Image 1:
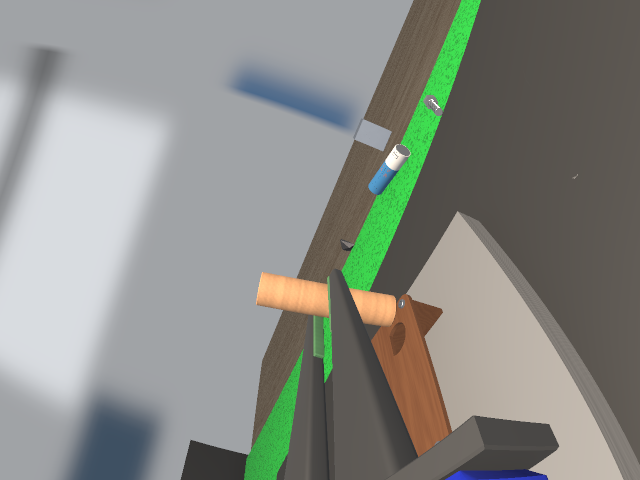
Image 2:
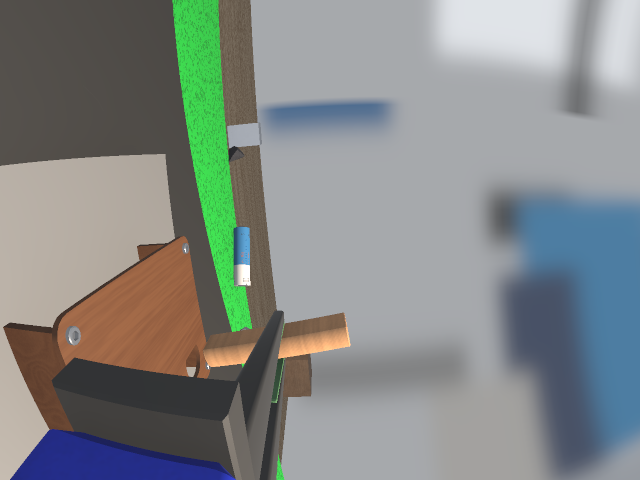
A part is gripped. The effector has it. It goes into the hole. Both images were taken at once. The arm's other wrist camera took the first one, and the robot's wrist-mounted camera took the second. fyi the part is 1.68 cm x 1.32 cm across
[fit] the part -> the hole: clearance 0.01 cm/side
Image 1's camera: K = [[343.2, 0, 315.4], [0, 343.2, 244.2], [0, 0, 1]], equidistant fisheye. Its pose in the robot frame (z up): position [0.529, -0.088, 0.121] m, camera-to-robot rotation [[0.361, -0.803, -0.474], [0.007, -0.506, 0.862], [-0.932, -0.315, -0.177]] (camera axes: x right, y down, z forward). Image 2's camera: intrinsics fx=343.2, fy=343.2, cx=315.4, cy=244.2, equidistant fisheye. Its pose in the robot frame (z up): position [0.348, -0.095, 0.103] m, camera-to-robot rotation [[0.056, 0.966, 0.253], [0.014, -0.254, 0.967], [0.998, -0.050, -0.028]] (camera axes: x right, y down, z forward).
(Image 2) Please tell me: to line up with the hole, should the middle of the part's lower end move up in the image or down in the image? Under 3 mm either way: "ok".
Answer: down
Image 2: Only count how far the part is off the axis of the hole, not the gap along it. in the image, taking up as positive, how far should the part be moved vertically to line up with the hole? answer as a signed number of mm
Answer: -5.4 mm
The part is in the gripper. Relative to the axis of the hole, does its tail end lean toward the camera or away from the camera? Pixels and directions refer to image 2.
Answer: toward
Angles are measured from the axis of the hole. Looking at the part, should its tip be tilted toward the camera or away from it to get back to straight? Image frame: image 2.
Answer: toward
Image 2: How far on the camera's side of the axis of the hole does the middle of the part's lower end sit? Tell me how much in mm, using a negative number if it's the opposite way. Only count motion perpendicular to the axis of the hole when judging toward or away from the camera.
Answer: -15.1
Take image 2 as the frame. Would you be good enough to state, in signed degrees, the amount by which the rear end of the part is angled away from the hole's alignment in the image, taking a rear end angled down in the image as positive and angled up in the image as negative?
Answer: -8°
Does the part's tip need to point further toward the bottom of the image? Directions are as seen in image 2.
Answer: No
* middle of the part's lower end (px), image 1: (390, 311)
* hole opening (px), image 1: (396, 339)
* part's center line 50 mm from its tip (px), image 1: (294, 295)
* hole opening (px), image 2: (193, 361)
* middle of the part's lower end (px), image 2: (209, 350)
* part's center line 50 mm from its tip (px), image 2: (309, 335)
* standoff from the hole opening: 2.4 mm
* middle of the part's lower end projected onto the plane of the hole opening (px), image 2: (205, 350)
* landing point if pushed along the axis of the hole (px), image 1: (394, 312)
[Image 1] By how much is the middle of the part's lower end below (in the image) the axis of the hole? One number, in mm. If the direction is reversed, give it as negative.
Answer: -12.6
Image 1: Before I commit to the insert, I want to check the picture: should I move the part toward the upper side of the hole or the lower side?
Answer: Move it toward the lower side in the picture.
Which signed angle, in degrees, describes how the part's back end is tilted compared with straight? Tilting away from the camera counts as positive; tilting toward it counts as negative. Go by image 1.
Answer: +6°
